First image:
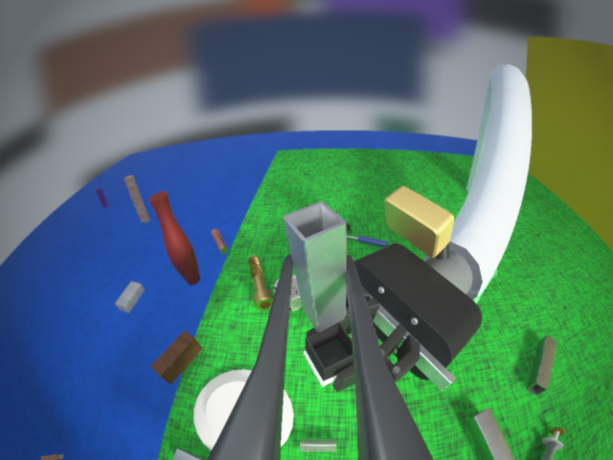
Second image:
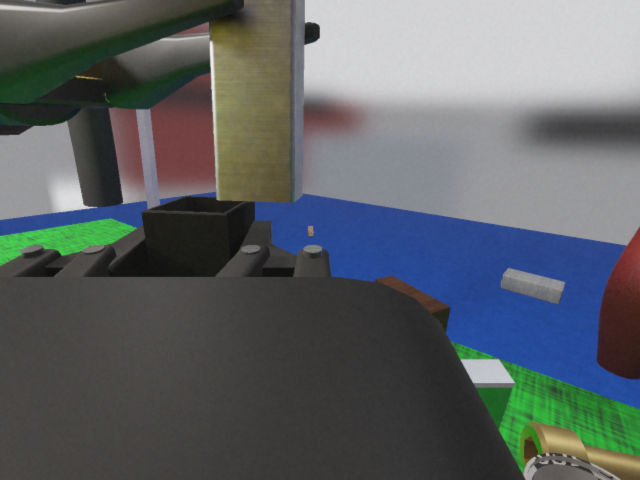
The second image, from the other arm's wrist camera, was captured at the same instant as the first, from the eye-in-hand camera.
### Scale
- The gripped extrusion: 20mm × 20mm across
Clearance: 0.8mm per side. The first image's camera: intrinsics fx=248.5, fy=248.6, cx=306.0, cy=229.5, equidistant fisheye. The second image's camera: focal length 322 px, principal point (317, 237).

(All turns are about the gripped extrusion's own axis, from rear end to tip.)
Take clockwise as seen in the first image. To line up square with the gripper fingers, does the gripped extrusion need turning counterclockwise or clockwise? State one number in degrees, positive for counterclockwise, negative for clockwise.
-29
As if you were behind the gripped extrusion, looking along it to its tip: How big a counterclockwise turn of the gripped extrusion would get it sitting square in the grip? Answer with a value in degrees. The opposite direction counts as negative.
-29
